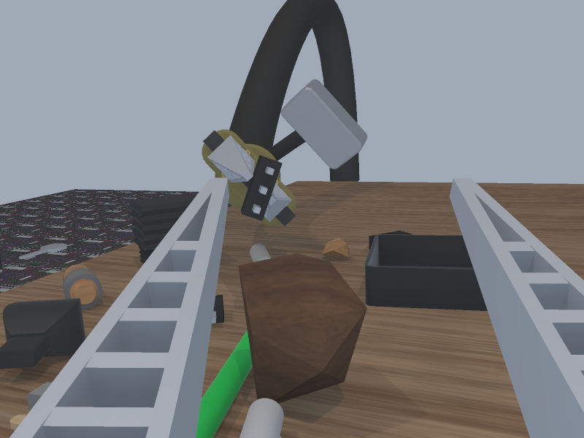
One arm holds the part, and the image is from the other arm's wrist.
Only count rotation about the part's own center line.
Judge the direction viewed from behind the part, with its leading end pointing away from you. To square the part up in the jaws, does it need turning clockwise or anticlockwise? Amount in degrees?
27.5° anticlockwise
